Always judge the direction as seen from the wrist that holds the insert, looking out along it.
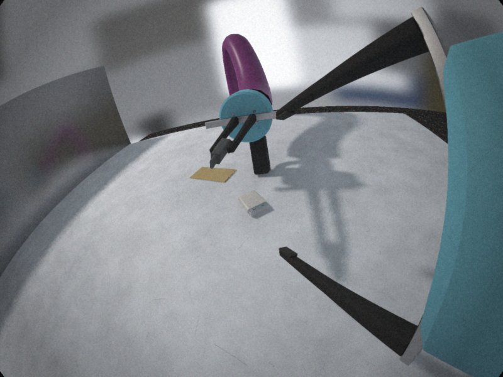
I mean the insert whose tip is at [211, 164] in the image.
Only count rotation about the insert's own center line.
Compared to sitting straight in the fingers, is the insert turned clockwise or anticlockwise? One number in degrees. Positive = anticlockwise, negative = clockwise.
+17
